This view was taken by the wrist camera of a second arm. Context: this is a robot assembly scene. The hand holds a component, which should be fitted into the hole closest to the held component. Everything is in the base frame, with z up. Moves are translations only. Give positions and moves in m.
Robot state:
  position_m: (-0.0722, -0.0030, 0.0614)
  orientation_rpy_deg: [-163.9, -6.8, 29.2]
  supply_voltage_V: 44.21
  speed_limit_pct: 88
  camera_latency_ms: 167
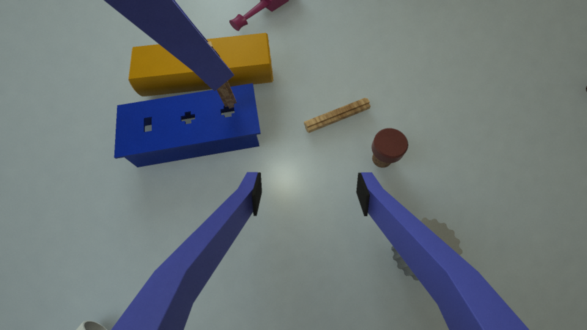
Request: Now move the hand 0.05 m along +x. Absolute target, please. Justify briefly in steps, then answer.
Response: Now at (-0.0722, -0.0030, 0.0614)
Move by (0.0500, 0.0000, 0.0000)
x: -0.0722 + 0.0500 = -0.0222
y: -0.0030 + 0.0000 = -0.0030
z: 0.0614 + 0.0000 = 0.0614
So: (-0.0222, -0.0030, 0.0614)
